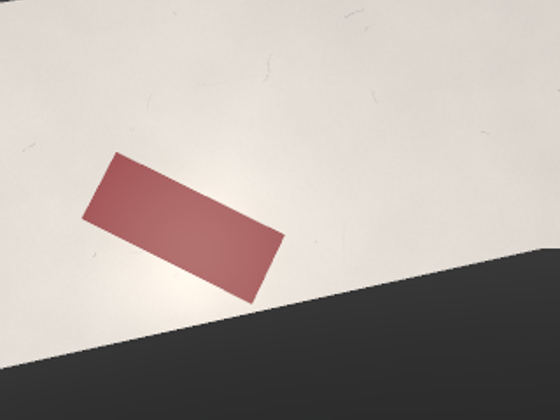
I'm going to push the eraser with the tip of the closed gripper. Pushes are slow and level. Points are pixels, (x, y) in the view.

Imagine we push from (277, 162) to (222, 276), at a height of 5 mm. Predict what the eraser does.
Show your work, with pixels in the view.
In the view, it goes mostly down.
The center of mass is at (183, 227).
The push's line passes right of the center of mass.
Pushing down, right of the center of mass, turns it clockwise.
Answer: It slides, and turns clockwise by about 45° (seen from above).
